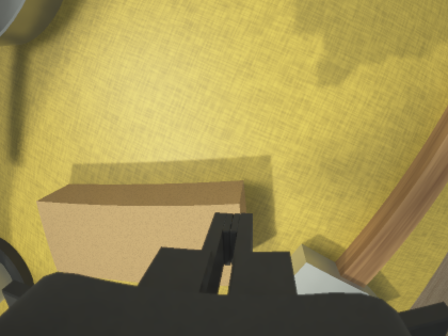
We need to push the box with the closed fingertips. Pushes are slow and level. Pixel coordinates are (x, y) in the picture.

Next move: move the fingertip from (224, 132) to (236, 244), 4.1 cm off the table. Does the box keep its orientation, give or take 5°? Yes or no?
No
